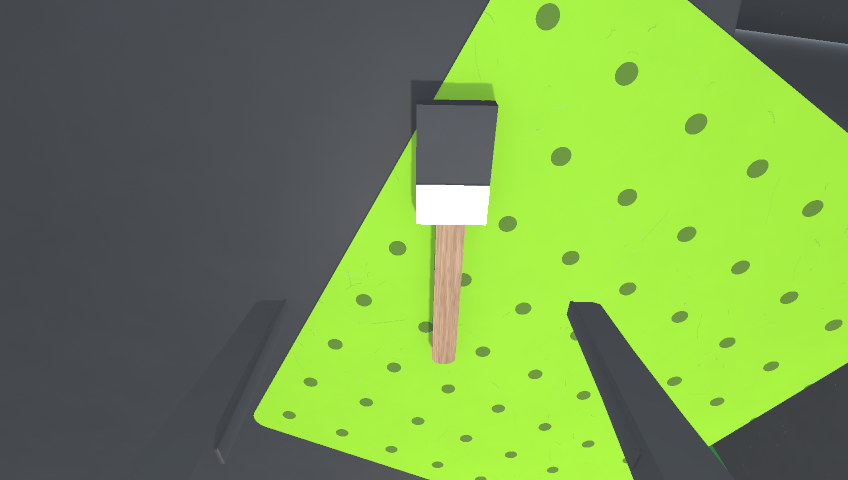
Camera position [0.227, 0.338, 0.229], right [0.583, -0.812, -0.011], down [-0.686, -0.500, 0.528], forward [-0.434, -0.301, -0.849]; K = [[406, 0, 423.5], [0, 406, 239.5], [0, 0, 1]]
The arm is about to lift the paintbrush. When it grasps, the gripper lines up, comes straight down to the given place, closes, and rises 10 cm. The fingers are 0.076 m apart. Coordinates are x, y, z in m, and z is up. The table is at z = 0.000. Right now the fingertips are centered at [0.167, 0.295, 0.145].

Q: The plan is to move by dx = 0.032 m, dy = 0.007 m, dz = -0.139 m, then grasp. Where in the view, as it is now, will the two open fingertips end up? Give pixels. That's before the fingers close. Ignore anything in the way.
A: [380, 84] and [526, 84]

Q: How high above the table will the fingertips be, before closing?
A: 0.005 m

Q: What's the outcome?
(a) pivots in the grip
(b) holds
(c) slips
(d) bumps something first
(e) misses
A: e

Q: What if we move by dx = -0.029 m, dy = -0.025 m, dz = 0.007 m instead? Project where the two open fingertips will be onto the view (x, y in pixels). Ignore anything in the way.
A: [315, 415] and [564, 418]

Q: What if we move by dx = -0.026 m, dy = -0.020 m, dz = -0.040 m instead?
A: [334, 300] and [525, 301]

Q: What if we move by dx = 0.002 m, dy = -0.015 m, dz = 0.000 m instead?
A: [339, 325] and [610, 327]

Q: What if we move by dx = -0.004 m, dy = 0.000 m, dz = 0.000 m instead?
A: [282, 313] and [558, 315]
